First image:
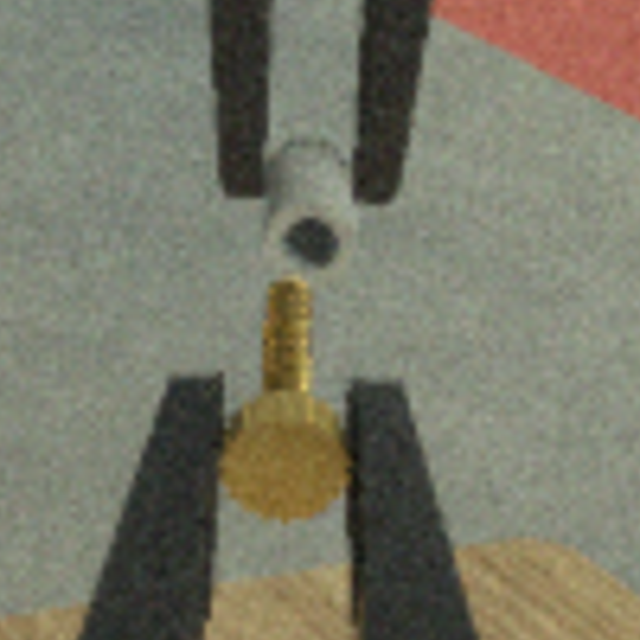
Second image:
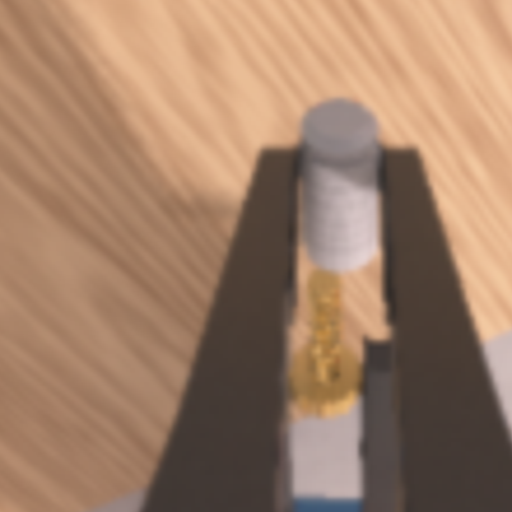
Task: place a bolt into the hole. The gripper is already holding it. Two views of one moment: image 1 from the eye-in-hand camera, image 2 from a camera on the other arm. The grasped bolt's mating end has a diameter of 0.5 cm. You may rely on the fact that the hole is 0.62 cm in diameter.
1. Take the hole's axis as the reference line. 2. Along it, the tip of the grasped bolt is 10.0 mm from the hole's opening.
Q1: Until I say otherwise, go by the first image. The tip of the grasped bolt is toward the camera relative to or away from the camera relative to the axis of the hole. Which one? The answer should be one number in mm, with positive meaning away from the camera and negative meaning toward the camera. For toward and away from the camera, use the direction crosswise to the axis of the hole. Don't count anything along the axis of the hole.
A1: 1.9
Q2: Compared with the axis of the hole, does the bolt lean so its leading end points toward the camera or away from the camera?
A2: toward
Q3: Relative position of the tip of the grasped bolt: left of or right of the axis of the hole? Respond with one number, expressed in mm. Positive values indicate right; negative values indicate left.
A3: -2.5
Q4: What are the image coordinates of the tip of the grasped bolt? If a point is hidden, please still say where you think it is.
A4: (288, 296)
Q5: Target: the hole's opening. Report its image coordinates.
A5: (310, 244)
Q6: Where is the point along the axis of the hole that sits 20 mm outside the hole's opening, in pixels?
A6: (313, 317)
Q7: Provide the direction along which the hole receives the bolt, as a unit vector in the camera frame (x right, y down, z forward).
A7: [0.01, -0.43, 0.91]
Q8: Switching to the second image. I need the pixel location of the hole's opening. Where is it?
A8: (340, 243)
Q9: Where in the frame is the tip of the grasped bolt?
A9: (324, 279)
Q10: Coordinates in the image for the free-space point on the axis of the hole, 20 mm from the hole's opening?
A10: (341, 334)
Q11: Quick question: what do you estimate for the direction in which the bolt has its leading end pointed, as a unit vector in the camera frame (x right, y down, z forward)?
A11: [-0.01, -0.64, -0.76]
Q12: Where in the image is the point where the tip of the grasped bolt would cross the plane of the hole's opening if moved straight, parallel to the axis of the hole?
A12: (323, 232)
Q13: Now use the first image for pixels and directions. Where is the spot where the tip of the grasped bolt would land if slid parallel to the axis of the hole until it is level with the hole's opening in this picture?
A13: (288, 261)
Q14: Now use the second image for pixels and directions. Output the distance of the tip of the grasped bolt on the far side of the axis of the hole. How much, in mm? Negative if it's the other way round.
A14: 2.1
